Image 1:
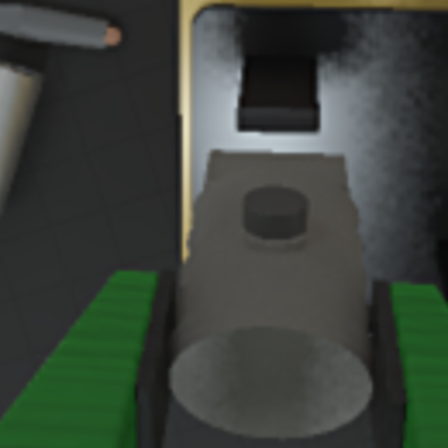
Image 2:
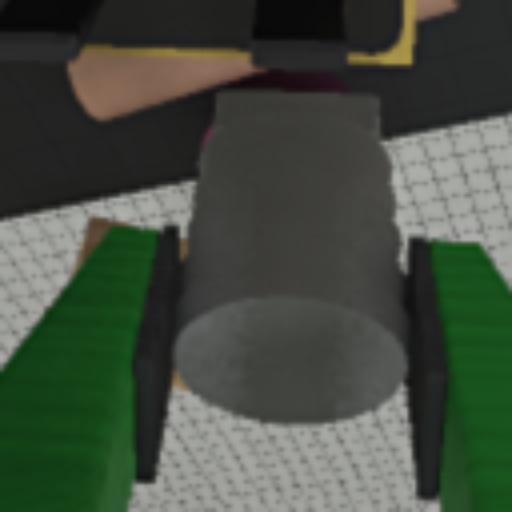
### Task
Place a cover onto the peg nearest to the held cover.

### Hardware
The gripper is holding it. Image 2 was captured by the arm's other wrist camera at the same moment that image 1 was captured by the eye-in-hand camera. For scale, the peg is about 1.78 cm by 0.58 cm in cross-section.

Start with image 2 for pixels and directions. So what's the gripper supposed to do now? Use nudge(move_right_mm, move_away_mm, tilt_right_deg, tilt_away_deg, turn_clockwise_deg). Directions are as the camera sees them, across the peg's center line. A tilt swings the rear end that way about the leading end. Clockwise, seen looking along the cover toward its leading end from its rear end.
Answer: nudge(0.0, 0.0, 0, 0, 0)
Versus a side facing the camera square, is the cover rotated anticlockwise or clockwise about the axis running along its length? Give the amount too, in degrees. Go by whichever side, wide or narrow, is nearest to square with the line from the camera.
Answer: 0°
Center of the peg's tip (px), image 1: (277, 123)
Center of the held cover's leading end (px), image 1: (276, 183)
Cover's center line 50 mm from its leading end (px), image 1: (271, 336)
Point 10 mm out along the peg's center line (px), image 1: (277, 142)
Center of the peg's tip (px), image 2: (298, 58)
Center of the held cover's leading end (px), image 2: (296, 128)
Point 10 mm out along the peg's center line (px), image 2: (297, 80)
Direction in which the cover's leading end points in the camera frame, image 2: [0.09, -0.37, 0.92]
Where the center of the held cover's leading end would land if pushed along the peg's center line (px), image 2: (298, 58)
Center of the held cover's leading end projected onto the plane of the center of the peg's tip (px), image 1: (277, 123)
